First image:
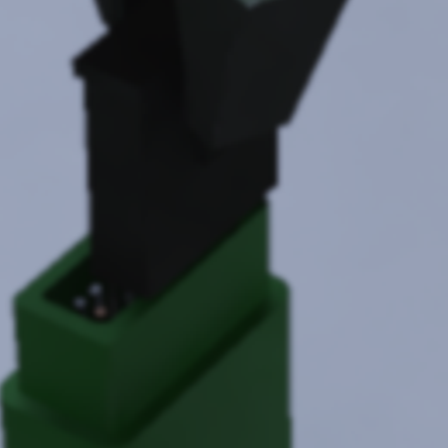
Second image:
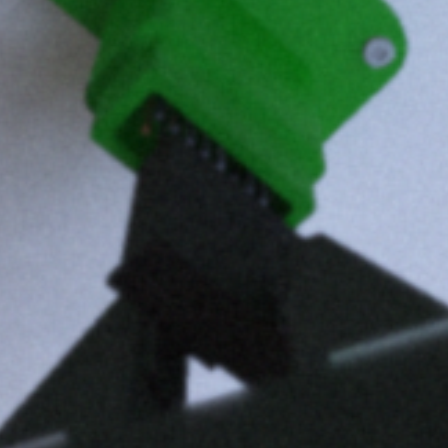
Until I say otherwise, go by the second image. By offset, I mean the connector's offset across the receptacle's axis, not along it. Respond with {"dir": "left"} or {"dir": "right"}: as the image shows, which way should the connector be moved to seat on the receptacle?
{"dir": "left"}
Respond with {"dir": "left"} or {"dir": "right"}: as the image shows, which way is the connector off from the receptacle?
{"dir": "right"}
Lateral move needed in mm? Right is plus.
-2.5 mm
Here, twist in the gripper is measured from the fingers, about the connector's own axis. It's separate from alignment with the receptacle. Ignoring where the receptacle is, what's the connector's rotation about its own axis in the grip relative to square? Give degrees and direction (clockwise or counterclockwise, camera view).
27° counterclockwise
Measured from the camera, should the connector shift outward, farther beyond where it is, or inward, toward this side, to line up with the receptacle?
Inward
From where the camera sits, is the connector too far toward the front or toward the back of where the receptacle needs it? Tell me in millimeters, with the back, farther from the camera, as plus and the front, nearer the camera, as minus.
+4.5 mm
